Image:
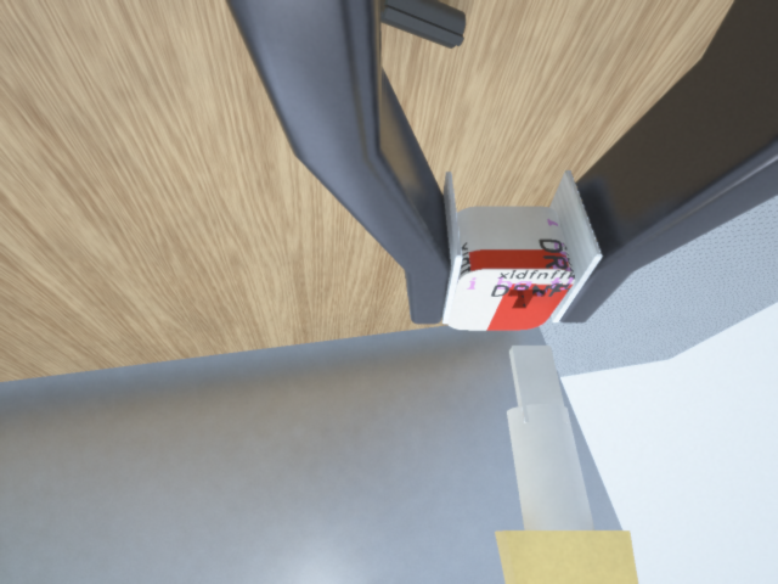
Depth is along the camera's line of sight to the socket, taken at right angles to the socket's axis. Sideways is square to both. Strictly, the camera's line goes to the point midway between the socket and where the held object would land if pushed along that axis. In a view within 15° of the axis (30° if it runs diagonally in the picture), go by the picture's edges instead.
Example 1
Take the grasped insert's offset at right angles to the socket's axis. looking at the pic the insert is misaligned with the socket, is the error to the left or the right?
to the left
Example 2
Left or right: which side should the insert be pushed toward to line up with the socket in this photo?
right
